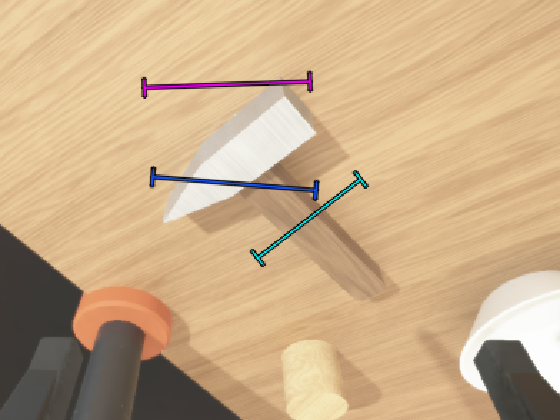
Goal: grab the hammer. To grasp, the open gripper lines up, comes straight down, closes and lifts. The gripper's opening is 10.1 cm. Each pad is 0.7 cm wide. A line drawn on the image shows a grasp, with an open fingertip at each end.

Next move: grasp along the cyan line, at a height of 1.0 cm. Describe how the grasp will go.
It swings in the fingers, since they grip too far from its center of mass.
